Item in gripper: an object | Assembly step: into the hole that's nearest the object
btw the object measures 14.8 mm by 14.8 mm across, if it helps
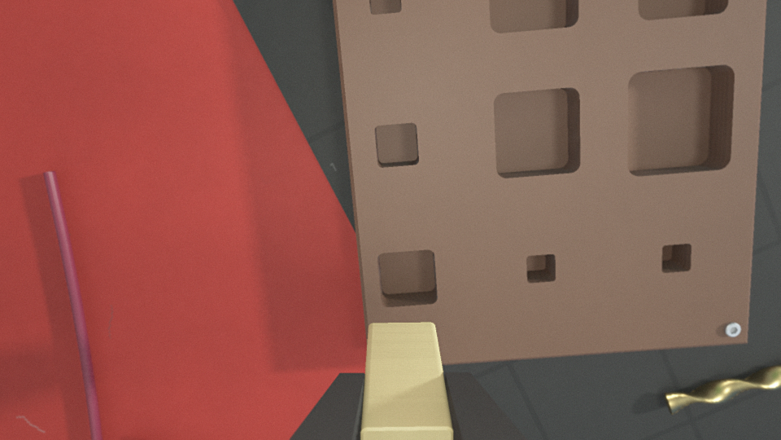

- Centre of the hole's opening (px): (407,278)
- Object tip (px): (401,351)
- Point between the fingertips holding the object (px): (404,406)
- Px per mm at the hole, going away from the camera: 3.3
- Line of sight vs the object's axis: 30°
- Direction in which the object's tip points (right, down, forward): [0.00, -0.29, 0.96]
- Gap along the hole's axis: 37 mm
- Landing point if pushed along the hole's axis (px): (400,294)

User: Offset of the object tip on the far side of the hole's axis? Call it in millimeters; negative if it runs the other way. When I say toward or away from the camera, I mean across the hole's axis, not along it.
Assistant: 5

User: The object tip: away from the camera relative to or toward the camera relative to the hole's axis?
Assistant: Away

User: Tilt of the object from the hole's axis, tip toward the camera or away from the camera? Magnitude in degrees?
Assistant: Toward, 5°

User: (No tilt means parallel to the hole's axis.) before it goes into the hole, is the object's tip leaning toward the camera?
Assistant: yes

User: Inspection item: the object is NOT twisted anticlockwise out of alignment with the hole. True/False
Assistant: True

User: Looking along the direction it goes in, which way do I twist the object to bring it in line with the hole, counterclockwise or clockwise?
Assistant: Twist it 4° counterclockwise.
